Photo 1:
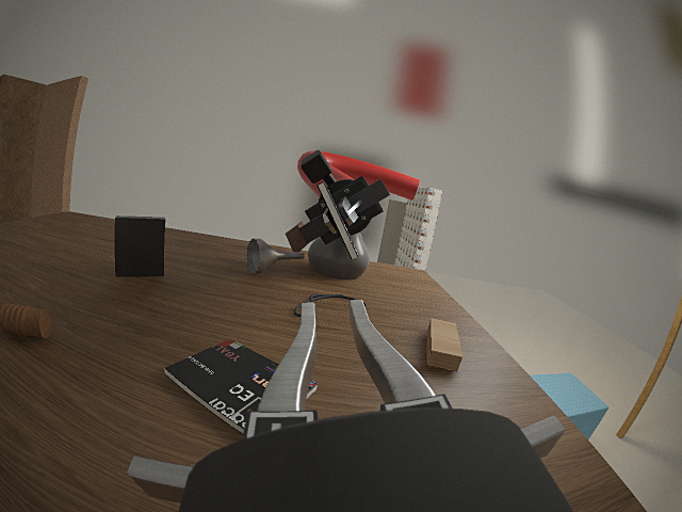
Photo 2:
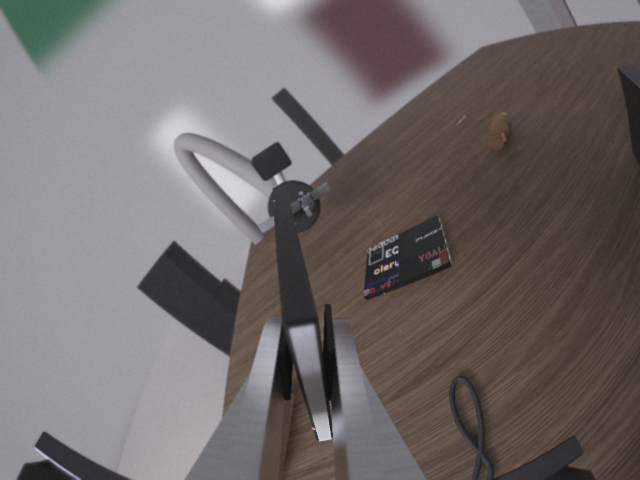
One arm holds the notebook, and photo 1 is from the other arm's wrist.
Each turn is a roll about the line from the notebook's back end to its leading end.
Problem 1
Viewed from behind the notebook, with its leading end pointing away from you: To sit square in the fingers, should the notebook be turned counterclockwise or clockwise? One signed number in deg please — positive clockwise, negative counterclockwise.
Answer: 6

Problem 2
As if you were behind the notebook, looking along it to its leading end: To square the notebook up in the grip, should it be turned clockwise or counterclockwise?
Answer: Clockwise

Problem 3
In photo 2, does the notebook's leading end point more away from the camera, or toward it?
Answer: Away

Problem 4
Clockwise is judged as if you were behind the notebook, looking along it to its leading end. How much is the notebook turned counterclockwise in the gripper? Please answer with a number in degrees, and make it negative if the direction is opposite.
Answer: 6

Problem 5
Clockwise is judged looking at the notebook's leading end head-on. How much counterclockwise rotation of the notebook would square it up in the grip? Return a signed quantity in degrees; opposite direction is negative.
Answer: 6
